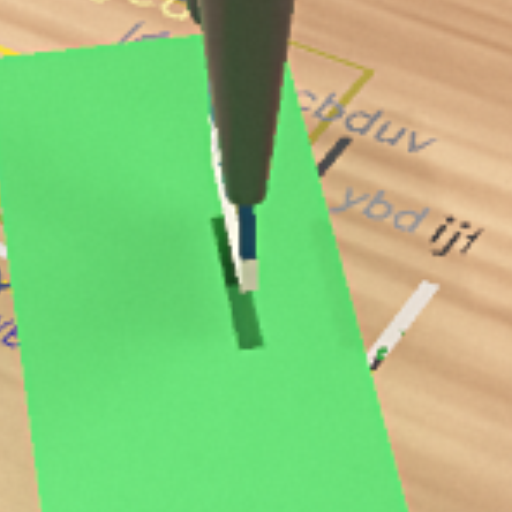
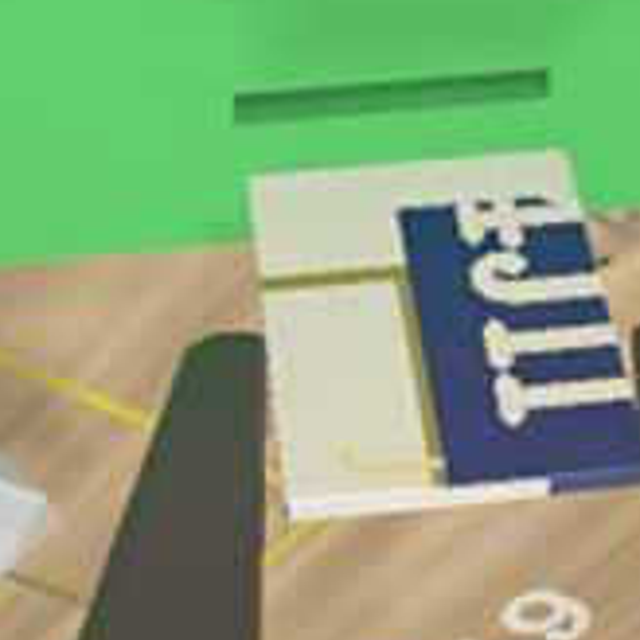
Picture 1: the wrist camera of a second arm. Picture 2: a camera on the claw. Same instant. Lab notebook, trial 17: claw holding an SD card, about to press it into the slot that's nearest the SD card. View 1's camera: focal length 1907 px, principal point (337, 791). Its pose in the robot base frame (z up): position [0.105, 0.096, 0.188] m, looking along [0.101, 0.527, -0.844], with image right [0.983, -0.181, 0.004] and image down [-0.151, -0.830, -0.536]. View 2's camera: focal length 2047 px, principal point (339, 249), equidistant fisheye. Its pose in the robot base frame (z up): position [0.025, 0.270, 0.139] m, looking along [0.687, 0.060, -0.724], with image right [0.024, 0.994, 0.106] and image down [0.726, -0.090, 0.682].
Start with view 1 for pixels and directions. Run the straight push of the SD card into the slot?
Yes. It's lined up and straight, so slide it straight in.
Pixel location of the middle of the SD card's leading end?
(234, 226)
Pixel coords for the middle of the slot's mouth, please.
(237, 278)
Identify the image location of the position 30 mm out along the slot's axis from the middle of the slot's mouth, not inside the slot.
(226, 83)
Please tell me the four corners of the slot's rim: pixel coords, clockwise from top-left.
(211, 215), (234, 212), (264, 344), (239, 348)
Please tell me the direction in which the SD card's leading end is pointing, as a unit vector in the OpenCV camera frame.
[-0.01, 0.54, 0.84]
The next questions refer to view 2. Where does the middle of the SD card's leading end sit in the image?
(406, 171)
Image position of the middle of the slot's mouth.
(392, 99)
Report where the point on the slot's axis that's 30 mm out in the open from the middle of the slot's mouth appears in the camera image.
(447, 376)
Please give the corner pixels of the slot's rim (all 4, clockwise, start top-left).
(233, 97), (549, 71), (548, 102), (235, 128)
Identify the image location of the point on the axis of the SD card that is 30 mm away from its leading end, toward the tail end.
(465, 472)
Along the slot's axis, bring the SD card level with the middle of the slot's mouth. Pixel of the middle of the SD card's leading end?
(392, 100)
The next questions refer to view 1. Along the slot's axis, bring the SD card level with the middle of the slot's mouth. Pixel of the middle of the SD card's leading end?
(237, 278)
